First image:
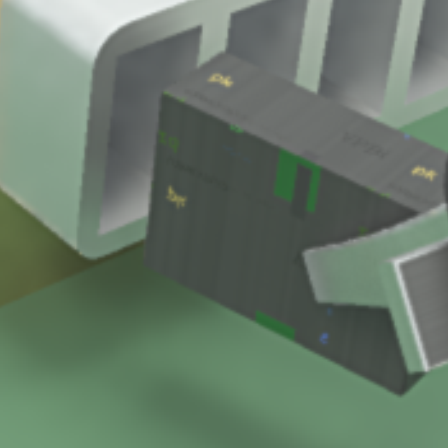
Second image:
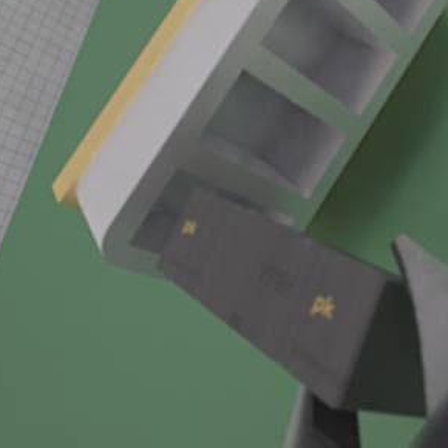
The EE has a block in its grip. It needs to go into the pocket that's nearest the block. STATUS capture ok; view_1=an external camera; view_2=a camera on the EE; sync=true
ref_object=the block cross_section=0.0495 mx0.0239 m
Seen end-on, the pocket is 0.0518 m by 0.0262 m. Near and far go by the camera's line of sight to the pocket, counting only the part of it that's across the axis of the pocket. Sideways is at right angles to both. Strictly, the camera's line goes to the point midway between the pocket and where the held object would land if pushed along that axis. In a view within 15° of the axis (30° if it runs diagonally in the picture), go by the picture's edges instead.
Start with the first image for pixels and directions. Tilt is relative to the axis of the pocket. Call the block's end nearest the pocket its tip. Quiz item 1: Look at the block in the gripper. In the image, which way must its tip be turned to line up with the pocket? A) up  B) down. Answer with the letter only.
A
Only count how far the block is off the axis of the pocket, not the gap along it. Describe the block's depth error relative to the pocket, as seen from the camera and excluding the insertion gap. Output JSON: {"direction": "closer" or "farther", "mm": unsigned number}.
{"direction": "farther", "mm": 1.6}
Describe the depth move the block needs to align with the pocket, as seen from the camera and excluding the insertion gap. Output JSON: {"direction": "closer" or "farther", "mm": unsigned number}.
{"direction": "closer", "mm": 1.6}
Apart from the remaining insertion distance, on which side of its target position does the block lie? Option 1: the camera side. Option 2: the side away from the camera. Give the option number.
2
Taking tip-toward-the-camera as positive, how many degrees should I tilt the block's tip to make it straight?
-10 degrees
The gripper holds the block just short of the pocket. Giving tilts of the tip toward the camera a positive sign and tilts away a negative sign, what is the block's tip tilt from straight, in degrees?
+10°
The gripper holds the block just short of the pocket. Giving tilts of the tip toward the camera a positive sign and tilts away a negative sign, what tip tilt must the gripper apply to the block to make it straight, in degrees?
-10°
